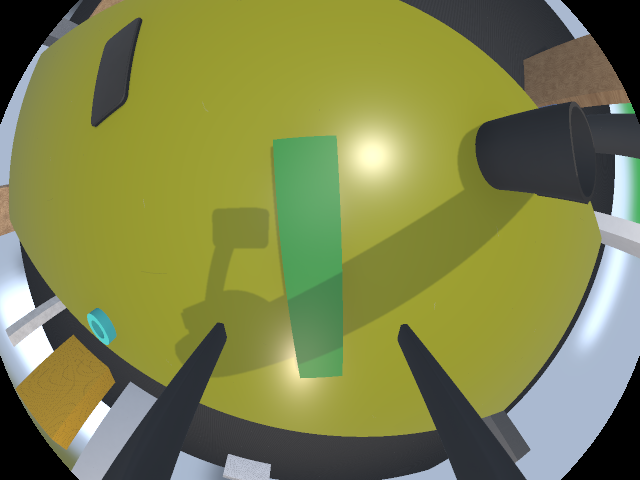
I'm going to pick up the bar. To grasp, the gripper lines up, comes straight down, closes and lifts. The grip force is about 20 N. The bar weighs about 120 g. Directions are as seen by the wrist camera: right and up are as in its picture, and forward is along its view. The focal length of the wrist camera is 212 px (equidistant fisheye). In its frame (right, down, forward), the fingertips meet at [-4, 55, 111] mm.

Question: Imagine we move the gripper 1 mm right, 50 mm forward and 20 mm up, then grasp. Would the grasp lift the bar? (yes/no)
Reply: yes
